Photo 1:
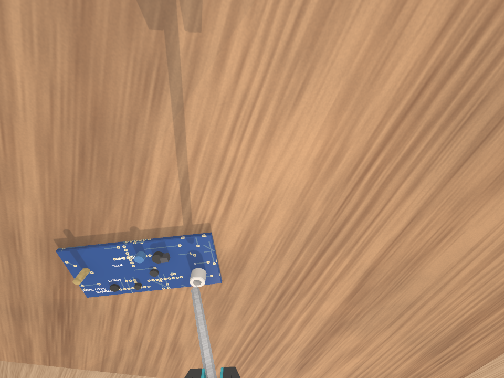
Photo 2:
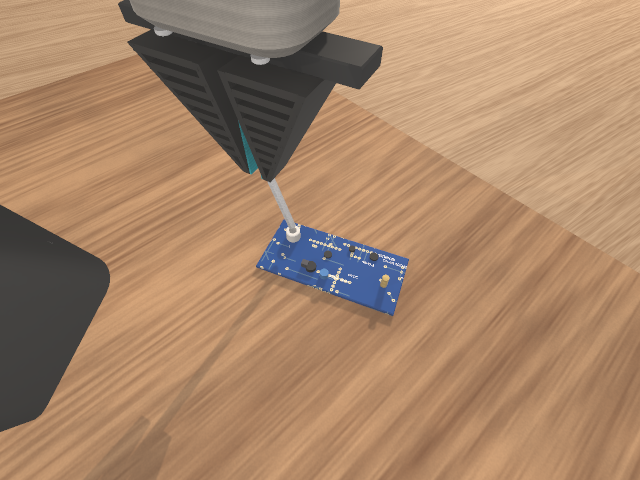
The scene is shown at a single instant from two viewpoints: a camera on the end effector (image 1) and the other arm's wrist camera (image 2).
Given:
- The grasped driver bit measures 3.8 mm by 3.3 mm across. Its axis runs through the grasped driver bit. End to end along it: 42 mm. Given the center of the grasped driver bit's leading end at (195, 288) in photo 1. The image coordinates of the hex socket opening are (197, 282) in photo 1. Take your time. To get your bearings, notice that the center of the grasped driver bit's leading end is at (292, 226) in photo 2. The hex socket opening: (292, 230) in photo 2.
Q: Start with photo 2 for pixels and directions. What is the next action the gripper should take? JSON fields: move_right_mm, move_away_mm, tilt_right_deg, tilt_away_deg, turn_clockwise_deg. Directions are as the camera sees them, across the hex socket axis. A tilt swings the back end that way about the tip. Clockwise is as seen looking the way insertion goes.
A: {"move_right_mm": 0.0, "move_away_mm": 0.5, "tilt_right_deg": 14, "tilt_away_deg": -11, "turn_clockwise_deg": -7}
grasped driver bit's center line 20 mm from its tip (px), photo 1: (202, 331)
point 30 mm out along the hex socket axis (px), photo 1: (182, 353)
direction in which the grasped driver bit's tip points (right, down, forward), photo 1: [-0.37, -0.44, 0.82]
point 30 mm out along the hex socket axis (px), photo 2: (288, 189)
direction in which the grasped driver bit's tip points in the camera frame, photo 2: [0.27, 0.68, 0.68]
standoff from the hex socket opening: 3.8 mm
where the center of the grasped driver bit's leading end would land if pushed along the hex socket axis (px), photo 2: (292, 231)
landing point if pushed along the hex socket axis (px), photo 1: (196, 282)
